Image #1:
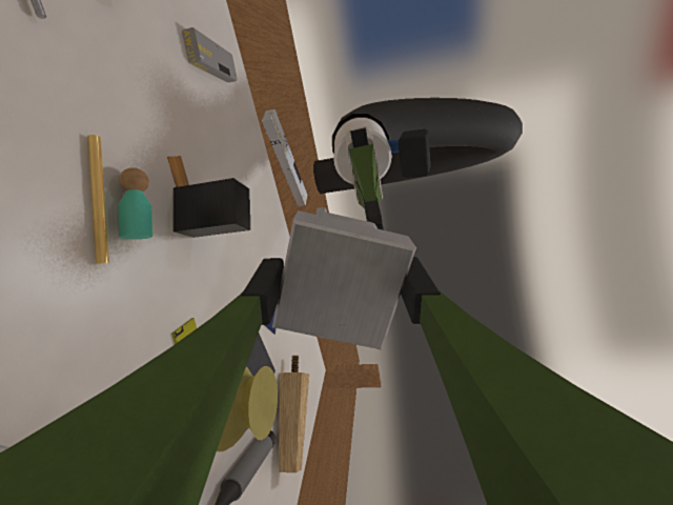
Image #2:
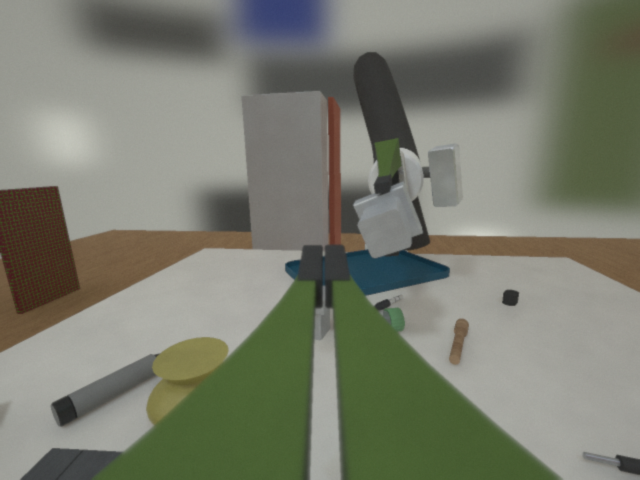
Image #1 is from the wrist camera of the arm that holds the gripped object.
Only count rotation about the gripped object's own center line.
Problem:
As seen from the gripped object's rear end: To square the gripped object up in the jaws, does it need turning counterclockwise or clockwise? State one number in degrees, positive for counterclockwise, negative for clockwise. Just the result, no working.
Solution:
14
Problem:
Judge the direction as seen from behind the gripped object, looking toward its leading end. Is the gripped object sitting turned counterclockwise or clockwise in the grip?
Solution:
clockwise
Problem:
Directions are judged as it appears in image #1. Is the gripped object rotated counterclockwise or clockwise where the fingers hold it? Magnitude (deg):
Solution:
14 degrees clockwise
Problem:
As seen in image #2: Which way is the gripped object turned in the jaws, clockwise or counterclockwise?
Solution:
counterclockwise
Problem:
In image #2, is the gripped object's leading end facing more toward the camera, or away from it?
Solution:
toward
